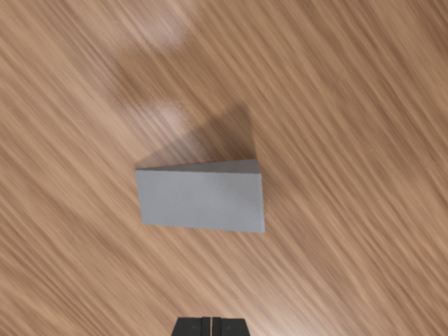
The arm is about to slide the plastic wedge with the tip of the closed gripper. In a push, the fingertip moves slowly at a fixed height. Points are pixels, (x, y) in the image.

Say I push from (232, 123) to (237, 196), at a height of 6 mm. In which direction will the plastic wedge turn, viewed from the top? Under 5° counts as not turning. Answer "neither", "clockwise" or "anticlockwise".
clockwise
